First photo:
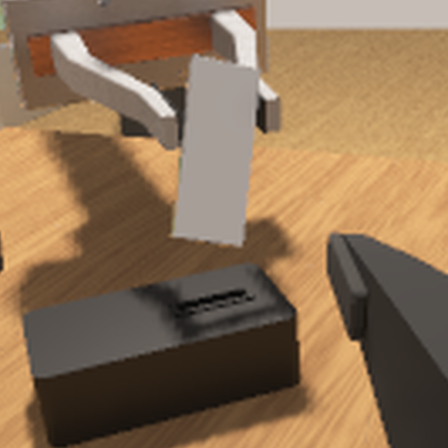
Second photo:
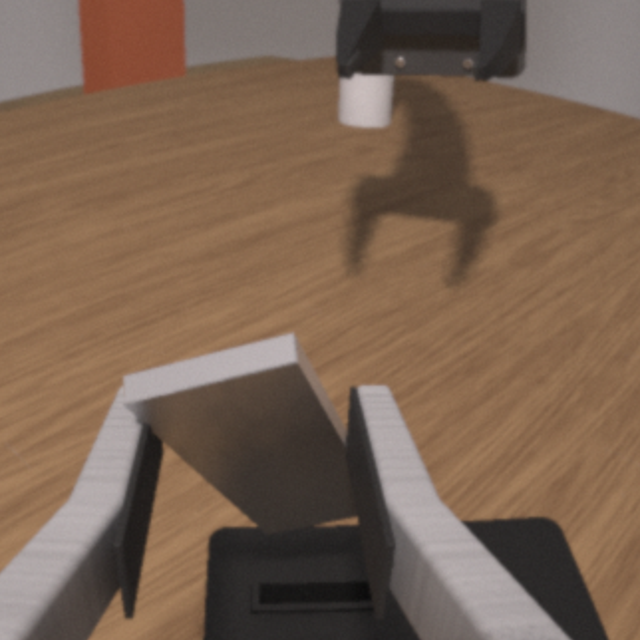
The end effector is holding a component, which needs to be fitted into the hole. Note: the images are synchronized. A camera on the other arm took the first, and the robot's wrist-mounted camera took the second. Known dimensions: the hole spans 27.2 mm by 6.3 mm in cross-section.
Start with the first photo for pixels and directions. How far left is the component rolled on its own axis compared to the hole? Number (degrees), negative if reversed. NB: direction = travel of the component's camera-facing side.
0

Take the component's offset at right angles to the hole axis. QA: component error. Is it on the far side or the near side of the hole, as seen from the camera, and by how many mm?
Near side, 2 mm

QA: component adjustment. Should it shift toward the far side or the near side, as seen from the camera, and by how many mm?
Far side, 2 mm

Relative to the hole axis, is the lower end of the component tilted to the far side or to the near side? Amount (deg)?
31 deg to the near side

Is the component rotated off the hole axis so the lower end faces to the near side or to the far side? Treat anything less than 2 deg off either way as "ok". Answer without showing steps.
near side

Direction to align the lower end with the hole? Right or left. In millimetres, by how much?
1 mm left

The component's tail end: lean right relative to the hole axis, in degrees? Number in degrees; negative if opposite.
12

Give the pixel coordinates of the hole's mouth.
[211, 299]

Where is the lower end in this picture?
[206, 242]

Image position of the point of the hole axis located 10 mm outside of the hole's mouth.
[209, 275]

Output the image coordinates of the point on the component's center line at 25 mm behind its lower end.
[214, 173]

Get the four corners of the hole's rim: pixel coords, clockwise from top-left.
[174, 303], [243, 288], [248, 295], [178, 311]

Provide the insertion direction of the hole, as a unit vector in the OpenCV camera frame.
[0.09, 0.89, 0.45]

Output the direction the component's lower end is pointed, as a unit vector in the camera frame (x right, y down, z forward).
[-0.10, 0.99, -0.07]

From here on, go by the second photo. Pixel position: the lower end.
[322, 513]

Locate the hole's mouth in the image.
[316, 592]

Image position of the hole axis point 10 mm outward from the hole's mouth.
[319, 564]

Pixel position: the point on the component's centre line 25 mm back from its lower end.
[290, 473]

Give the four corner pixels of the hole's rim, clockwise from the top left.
[258, 583], [372, 580], [375, 601], [259, 603]

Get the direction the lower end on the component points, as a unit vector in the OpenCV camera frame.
[0.32, 0.47, 0.82]

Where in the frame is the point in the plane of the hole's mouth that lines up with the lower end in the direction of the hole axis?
[316, 586]

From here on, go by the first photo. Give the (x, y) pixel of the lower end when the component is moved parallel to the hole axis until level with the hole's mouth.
[213, 301]

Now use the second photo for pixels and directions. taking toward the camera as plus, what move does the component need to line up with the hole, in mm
+2 mm
